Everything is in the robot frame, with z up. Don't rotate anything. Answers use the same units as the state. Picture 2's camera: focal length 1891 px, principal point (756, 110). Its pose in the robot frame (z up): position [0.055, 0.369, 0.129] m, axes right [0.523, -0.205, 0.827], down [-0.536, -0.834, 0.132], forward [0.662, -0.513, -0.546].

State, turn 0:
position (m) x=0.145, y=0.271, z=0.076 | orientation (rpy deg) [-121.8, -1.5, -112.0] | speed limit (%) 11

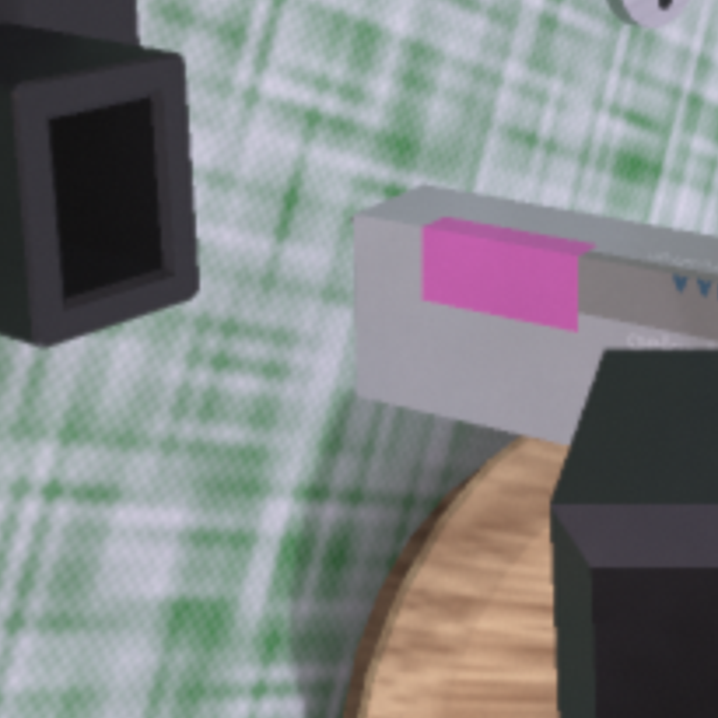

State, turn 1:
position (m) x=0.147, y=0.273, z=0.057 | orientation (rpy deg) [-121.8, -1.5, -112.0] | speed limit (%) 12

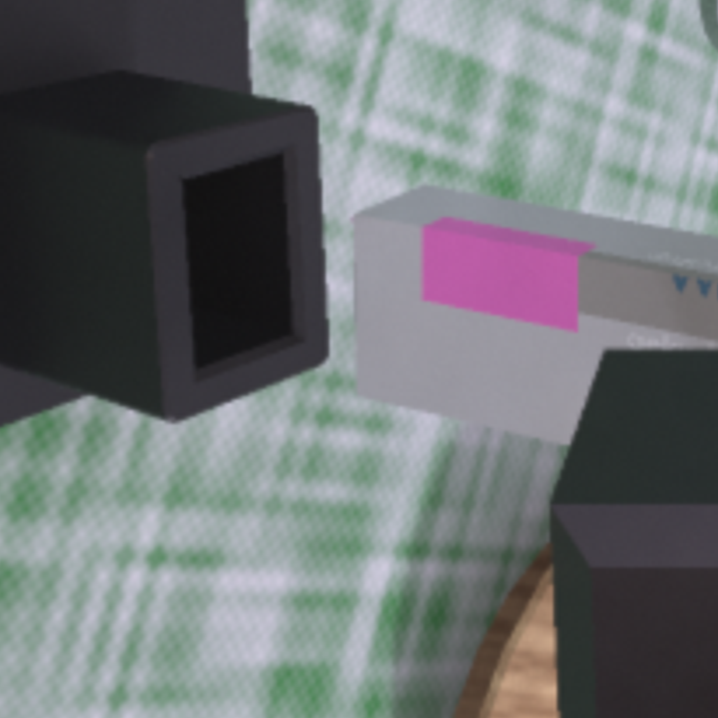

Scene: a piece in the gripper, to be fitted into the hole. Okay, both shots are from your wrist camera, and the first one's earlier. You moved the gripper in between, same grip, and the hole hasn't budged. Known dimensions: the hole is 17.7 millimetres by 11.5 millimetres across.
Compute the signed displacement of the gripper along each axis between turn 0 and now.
x=0.002, y=0.002, z=-0.019
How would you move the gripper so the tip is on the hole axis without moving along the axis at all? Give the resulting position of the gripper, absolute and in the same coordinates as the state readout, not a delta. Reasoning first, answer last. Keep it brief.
Now at x=0.147, y=0.273, z=0.057
Move by x=-0.002, y=0.001, z=0.000
x: 0.147 - 0.002 = 0.145
y: 0.273 + 0.001 = 0.274
z: 0.057 + 0.000 = 0.057
=> x=0.145, y=0.274, z=0.057
